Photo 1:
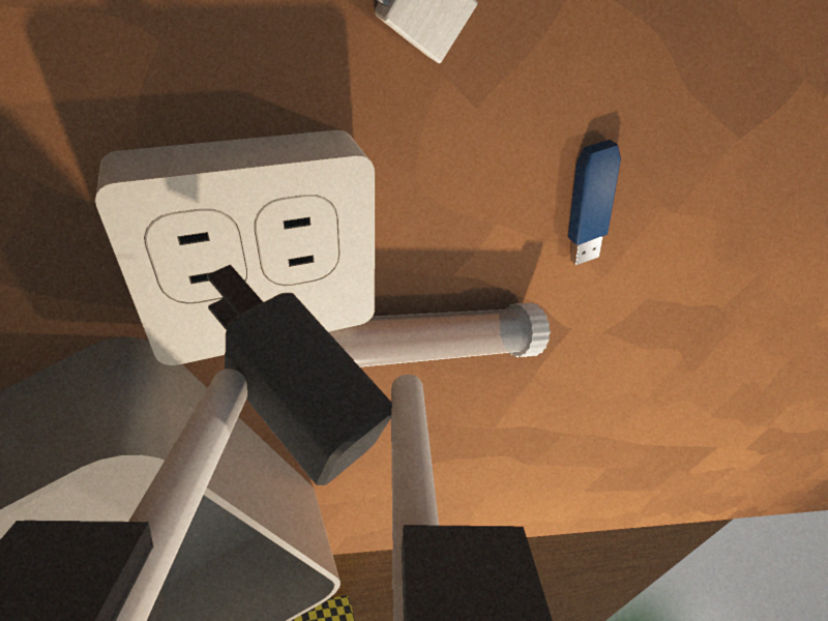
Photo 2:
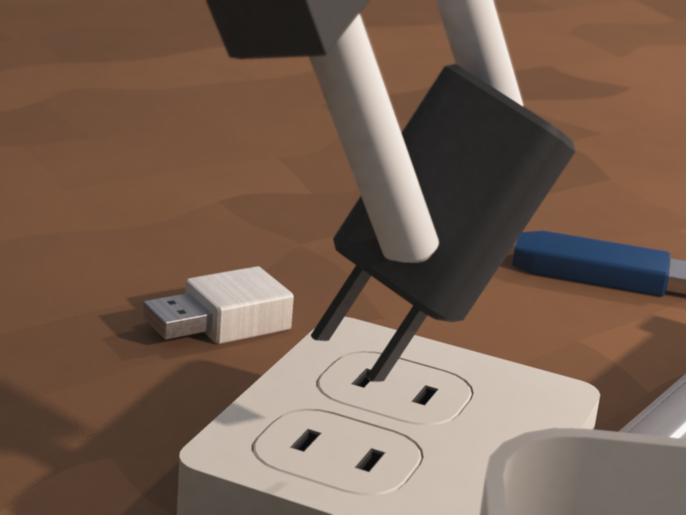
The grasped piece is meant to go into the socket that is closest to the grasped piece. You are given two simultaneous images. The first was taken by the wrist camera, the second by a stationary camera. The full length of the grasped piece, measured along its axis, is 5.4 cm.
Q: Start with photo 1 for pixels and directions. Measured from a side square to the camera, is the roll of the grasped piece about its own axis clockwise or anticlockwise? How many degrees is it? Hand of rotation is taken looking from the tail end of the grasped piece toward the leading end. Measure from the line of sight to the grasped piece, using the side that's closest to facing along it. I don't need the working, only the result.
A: Clockwise, 22 degrees
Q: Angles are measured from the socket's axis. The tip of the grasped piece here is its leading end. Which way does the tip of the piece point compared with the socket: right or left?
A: Left
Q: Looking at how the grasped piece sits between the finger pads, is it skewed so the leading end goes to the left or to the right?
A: Left
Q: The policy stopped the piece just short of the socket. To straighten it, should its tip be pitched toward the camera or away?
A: Its tip should be pitched away from the camera.
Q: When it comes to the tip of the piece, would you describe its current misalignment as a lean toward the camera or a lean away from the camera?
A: Toward
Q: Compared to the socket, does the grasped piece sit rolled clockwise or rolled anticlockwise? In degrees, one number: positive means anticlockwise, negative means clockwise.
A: -4
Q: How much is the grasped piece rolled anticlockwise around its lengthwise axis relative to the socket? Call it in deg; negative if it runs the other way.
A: -4
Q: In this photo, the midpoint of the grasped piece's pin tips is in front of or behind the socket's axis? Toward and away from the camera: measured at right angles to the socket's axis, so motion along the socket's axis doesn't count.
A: In front
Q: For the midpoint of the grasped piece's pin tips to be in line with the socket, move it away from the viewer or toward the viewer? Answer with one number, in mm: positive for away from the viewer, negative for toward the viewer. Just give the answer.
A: 1.7
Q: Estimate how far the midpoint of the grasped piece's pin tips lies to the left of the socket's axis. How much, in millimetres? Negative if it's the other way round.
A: -3.5
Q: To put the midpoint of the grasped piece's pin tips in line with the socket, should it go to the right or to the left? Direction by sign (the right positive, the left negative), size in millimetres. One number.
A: -3.5
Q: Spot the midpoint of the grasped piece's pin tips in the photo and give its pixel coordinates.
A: (218, 286)
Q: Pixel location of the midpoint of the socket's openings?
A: (199, 258)
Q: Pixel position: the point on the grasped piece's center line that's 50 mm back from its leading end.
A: (347, 437)
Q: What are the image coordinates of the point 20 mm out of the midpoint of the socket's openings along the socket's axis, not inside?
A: (205, 302)
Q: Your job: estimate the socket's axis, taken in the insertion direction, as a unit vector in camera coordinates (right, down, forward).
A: [-0.37, -0.61, 0.70]
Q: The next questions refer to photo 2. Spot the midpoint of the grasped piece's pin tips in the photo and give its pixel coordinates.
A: (346, 359)
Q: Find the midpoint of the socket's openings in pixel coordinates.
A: (337, 449)
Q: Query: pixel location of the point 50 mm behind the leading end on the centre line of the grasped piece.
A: (502, 121)
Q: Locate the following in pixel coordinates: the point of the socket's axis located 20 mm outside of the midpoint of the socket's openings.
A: (347, 351)
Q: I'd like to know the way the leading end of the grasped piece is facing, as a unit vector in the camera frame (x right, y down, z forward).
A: [-0.54, 0.83, 0.12]
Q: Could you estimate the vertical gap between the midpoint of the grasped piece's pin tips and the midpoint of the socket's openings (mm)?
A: 16.3 mm
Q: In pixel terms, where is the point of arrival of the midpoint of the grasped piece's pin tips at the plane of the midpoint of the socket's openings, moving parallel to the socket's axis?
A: (338, 438)
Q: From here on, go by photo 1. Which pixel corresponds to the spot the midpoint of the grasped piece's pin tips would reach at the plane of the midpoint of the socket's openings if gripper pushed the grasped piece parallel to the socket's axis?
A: (211, 252)
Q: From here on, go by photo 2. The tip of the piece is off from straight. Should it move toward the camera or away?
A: away
